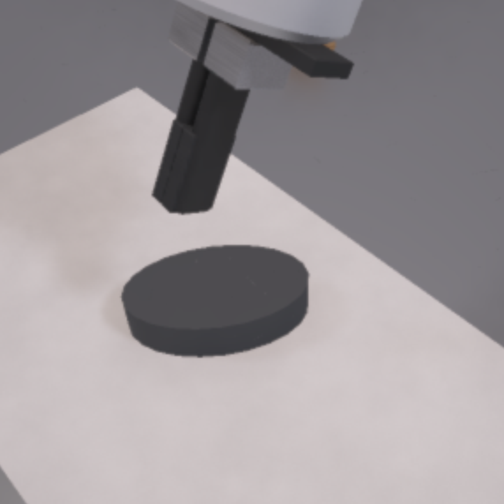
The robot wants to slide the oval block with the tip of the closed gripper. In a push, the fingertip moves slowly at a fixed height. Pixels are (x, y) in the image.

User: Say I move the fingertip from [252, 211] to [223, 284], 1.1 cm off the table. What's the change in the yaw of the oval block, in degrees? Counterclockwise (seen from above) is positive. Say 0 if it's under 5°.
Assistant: 0
